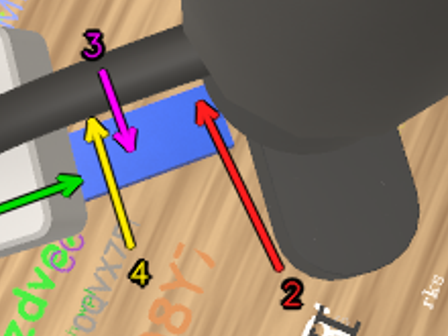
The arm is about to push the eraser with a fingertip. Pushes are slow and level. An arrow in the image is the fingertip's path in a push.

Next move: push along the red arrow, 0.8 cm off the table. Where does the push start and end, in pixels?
From (279, 268) to (200, 104)

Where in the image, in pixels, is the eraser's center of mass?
(144, 143)

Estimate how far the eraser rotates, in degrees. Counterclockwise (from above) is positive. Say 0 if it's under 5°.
38
